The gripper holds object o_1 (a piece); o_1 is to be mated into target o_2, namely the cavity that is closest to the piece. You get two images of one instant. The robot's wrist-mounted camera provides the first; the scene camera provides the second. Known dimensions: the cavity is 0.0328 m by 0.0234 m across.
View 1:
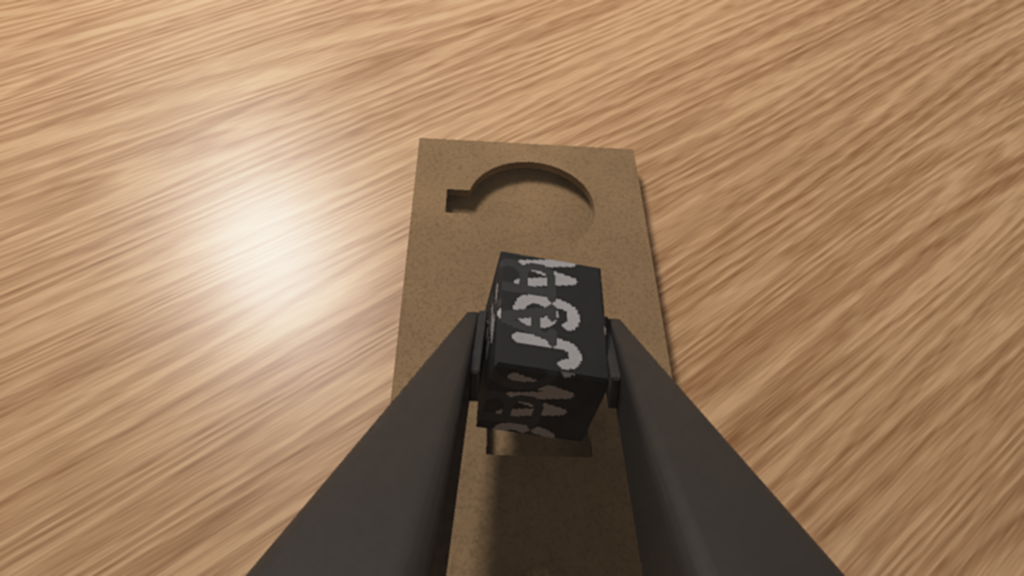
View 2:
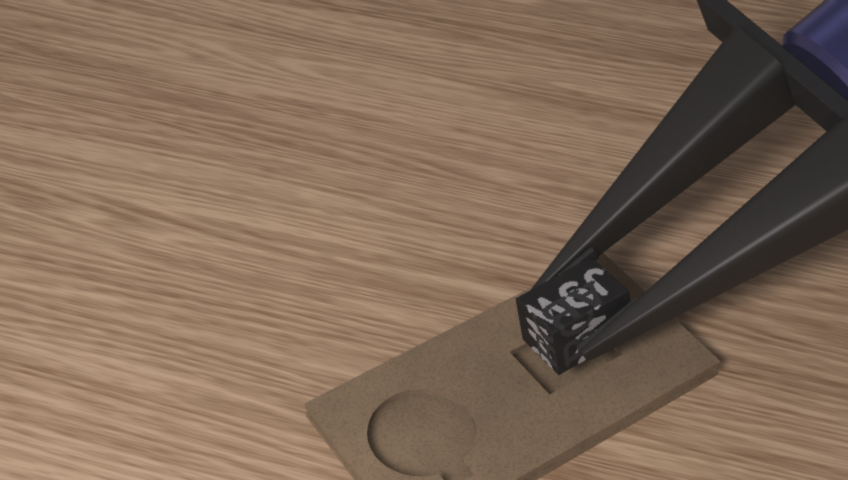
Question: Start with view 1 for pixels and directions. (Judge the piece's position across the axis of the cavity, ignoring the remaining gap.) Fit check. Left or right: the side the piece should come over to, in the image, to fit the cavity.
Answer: Right
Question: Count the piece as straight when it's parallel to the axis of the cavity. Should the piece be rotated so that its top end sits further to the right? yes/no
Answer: no
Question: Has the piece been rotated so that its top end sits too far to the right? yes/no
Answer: yes
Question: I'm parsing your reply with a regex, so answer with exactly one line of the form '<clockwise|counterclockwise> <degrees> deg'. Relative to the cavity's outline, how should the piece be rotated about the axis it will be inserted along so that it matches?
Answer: counterclockwise 2.7 deg
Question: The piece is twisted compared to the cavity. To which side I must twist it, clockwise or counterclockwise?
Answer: Counterclockwise
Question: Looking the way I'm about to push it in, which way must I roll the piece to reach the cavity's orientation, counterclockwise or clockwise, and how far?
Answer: Counterclockwise, 2.7°.
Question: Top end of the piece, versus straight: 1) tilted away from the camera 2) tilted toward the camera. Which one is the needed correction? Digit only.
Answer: 2
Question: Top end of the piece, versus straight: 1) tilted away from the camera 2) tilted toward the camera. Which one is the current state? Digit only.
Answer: 1
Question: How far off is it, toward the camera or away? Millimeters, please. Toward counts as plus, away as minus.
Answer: +3 mm
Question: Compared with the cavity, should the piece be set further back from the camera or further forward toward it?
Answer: Further back
